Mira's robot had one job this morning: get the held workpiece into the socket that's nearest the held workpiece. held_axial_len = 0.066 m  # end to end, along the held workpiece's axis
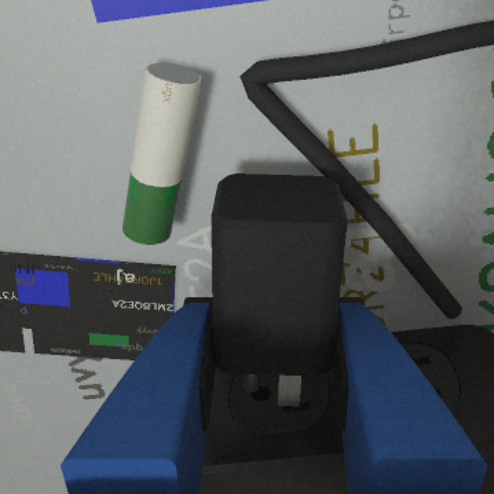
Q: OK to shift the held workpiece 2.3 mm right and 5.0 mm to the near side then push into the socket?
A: Not yet. That move goes the wrong way. Tilt the held workpiece's back end 9 deg left and 2 deg to the near side, pivoting on its leading end. Shift the held workpiece 2.3 mm right and 5.0 mm to the far side. Then slide it straight in.
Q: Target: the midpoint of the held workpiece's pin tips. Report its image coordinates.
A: [271, 387]
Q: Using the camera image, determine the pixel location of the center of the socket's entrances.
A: [279, 390]
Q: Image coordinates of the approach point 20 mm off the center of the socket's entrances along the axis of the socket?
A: [271, 345]
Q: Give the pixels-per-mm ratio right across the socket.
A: 3.1
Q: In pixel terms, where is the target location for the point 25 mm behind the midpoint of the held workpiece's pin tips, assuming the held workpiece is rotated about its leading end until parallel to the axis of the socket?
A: [260, 327]
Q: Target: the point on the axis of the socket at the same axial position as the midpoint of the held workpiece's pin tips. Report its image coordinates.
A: [276, 373]
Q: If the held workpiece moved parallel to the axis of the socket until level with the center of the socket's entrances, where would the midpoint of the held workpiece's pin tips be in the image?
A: [274, 405]
